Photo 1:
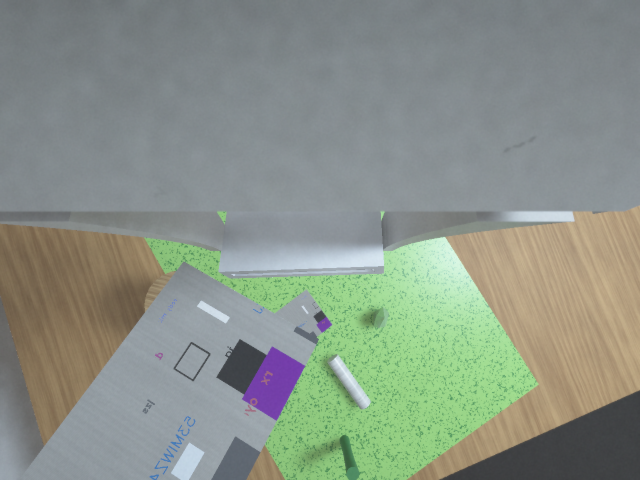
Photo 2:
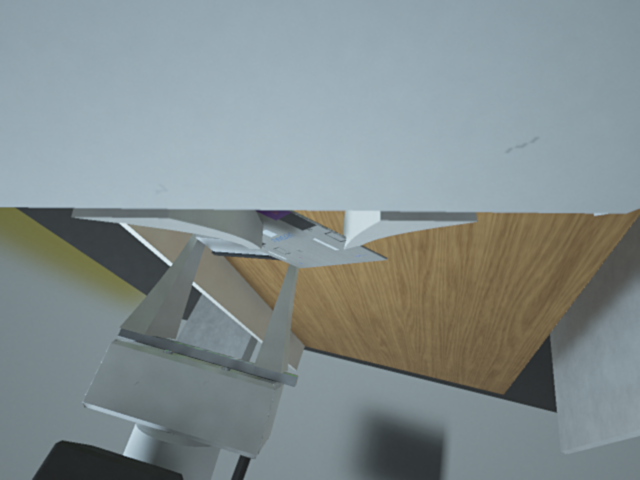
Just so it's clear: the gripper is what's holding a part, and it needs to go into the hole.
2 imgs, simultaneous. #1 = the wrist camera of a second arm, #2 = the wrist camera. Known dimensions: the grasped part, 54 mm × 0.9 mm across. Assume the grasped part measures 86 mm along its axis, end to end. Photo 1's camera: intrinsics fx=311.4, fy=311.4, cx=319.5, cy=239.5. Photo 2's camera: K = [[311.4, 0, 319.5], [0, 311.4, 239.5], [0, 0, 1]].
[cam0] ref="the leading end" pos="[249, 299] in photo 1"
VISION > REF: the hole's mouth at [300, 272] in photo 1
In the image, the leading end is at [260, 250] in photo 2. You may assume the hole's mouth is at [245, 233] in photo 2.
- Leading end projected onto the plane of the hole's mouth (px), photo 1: [253, 263]
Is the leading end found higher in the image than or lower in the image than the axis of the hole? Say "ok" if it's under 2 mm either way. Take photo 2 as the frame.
Lower
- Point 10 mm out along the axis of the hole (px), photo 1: [299, 298]
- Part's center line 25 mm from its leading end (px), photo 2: [274, 246]
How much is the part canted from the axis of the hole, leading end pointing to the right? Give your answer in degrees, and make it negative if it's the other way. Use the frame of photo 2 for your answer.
-26
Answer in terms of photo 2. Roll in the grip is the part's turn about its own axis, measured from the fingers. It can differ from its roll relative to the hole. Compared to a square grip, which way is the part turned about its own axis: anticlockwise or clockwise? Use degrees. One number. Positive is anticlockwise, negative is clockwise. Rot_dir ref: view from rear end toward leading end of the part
-20
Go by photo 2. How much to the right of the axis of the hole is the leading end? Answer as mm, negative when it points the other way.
13
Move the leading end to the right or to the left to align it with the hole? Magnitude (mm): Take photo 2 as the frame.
13 mm left
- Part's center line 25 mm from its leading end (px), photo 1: [205, 369]
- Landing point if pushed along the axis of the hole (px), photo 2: [264, 255]
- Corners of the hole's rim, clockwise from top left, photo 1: [233, 274], [371, 269], [371, 271], [236, 275]
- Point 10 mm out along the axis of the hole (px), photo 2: [241, 228]
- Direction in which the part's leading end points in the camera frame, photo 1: [0.48, -0.81, 0.34]
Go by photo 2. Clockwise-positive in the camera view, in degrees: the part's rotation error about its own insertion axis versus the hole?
14°
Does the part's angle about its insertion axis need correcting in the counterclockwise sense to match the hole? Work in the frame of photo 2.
Yes.
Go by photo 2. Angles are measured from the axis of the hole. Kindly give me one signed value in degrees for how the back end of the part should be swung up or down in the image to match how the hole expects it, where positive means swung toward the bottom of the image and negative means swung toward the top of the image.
-8°
